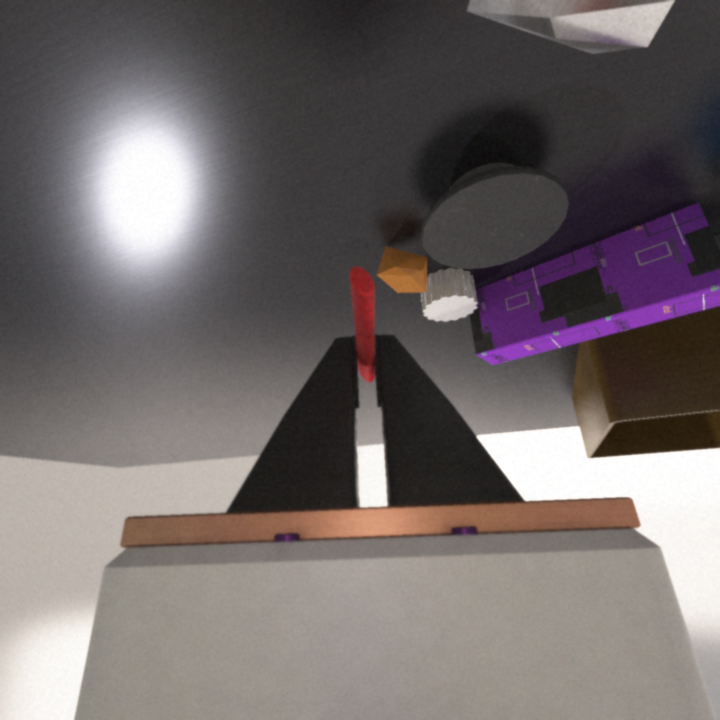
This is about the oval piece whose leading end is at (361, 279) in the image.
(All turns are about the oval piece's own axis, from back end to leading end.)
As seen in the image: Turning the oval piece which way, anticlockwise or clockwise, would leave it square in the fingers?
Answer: Clockwise
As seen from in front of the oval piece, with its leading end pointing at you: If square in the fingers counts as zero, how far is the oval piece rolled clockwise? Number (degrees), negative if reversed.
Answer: -21
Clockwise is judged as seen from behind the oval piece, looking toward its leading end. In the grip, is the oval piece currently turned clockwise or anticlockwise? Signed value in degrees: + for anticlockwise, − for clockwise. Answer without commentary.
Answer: -21
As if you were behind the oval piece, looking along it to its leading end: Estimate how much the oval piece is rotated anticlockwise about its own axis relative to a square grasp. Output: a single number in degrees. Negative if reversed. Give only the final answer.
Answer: -21
